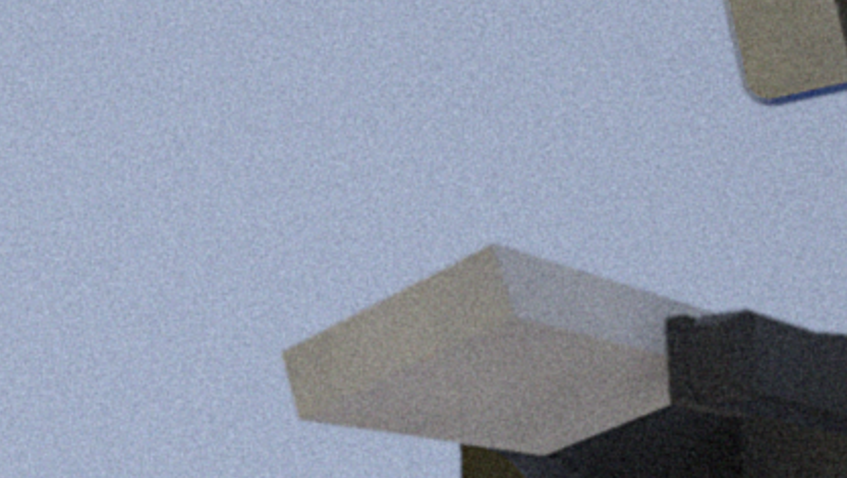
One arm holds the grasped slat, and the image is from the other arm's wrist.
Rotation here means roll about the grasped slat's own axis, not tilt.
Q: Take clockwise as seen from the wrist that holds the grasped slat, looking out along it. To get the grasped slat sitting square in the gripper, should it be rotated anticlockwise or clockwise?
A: Anticlockwise
